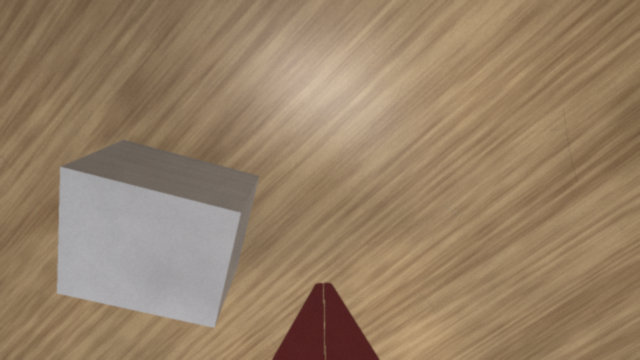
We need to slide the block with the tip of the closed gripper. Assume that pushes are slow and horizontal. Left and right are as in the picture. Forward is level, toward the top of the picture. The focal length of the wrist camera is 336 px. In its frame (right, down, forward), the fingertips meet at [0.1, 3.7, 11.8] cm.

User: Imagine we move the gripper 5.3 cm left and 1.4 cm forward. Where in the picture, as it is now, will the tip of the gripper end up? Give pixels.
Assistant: [166, 252]

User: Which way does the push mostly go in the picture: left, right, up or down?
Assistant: left

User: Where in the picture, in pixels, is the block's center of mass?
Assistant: [167, 229]

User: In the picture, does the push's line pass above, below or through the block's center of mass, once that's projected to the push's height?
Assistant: Through it

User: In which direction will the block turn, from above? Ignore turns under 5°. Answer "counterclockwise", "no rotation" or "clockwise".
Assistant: no rotation
